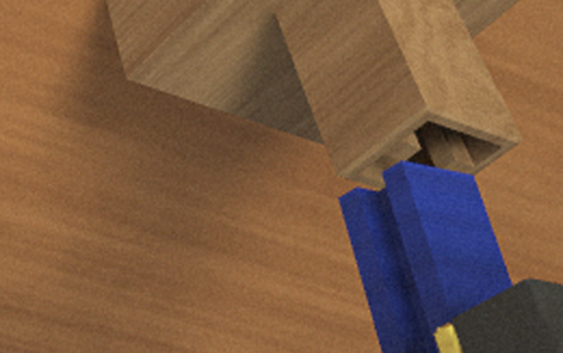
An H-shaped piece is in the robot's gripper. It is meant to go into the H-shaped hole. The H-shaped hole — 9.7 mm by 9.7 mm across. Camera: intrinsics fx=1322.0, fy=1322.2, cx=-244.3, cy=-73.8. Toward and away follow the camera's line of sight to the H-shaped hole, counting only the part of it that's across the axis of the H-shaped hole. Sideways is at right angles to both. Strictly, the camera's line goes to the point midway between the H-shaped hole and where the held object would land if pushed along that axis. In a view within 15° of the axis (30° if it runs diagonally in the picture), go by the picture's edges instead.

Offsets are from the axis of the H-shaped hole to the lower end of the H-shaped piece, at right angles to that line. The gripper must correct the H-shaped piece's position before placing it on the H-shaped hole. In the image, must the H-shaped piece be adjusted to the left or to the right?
To the right
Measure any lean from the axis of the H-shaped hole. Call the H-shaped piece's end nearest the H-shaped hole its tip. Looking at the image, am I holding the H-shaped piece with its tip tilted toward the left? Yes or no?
No
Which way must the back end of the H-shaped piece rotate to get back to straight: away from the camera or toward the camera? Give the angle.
Toward the camera, 9°
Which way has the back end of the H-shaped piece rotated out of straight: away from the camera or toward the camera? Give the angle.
Away from the camera, 9°
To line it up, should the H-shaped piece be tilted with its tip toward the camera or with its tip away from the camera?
Tilt it 9° with its tip away from the camera.
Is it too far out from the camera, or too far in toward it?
Too far in toward the camera, 4.4 mm.
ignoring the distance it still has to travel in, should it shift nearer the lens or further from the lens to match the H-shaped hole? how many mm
further from the lens, 4.4 mm
